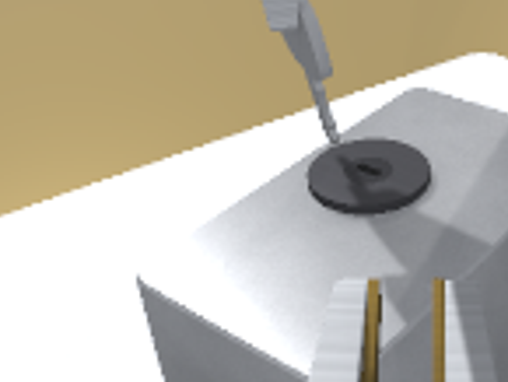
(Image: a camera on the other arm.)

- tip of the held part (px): (334, 142)
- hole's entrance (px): (368, 170)
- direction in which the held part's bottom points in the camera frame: [0.18, 0.78, 0.60]
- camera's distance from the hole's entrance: 23.2 cm
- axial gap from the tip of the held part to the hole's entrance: 3.4 mm
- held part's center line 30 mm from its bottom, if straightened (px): (325, 33)
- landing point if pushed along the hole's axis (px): (335, 153)
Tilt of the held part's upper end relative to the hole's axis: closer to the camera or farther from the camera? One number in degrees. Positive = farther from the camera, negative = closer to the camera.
-9
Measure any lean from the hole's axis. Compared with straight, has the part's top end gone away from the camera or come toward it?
Toward
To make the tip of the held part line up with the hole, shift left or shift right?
right
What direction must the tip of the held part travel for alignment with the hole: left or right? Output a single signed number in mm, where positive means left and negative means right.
-7.8
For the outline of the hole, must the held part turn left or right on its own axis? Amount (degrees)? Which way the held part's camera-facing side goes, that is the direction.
Unclear from this view: probably between 28 degrees left and 33 degrees right. I'd look again from closer, or from another side.
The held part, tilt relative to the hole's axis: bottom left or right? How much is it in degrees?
right, 10 degrees
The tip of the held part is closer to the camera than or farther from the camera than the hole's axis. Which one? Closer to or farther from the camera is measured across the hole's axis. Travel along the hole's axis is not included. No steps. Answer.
farther
